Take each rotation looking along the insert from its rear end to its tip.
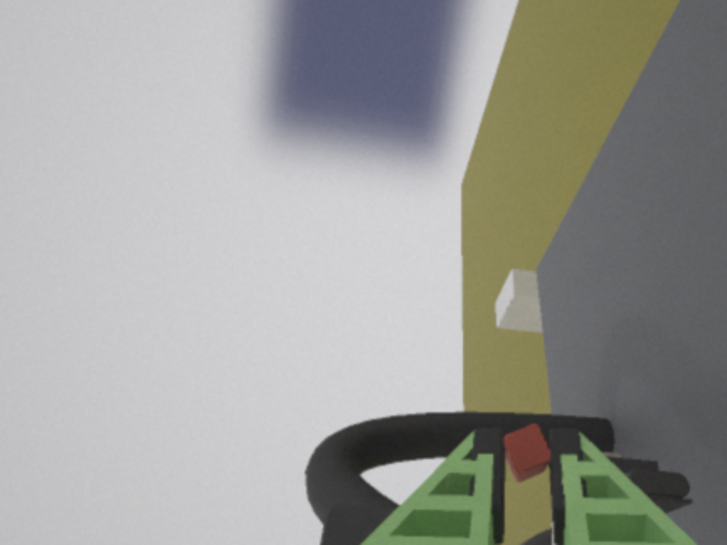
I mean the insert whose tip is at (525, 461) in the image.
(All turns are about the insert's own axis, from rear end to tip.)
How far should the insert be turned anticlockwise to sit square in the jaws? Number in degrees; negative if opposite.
-23
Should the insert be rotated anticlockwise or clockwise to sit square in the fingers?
clockwise
